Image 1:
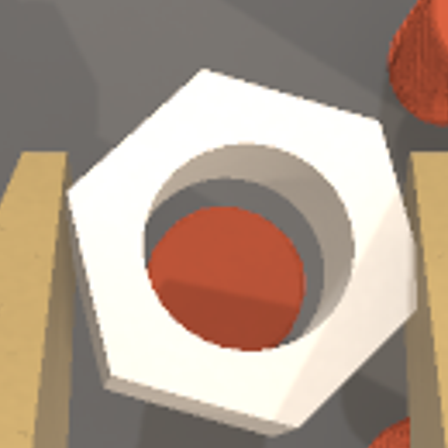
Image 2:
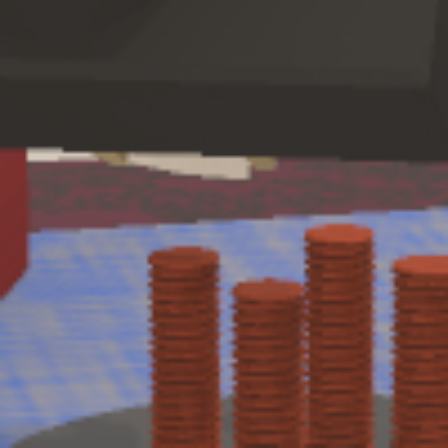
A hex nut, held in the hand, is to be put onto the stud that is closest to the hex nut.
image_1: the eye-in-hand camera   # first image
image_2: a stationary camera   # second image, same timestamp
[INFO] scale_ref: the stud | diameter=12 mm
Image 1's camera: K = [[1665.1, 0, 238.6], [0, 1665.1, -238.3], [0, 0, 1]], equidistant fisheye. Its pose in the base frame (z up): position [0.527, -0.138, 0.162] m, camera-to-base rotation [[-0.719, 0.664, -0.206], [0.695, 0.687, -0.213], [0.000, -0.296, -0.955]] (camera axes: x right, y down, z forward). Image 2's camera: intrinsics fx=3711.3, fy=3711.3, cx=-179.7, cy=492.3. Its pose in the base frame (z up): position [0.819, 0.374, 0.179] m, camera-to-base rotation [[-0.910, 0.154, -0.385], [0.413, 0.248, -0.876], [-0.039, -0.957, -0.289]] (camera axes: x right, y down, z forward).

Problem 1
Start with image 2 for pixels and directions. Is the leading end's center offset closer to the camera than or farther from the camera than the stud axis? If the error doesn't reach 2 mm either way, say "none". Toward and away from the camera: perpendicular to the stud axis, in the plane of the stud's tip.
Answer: none
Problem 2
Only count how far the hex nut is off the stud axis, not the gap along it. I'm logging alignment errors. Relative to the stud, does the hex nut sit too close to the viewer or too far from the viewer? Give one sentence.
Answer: It sits too far from the viewer.
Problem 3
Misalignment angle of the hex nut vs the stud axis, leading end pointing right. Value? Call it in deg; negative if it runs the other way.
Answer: -9
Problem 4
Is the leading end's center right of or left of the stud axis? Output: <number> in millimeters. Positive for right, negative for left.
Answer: 0.7
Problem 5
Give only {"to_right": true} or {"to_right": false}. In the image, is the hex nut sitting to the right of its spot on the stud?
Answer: {"to_right": true}
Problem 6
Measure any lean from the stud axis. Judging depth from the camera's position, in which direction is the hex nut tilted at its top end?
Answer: Away from the camera's position
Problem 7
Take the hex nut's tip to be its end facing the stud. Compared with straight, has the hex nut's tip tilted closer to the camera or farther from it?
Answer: Closer to the camera.
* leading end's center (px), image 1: (228, 271)
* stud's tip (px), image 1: (224, 286)
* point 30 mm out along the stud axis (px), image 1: (219, 293)
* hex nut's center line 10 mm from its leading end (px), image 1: (249, 246)
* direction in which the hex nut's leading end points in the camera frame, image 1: [-0.12, 0.44, 0.89]
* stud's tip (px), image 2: (184, 254)
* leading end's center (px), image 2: (187, 168)
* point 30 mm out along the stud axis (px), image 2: (182, 70)
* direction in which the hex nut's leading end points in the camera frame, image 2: [-0.13, 0.97, 0.19]
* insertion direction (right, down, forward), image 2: [0.04, 0.96, 0.29]
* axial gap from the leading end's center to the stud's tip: 13.9 mm
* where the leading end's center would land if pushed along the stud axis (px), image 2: (188, 253)
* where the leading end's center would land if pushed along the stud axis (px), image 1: (229, 270)
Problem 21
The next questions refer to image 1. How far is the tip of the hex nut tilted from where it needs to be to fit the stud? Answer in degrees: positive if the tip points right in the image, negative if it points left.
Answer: -7°
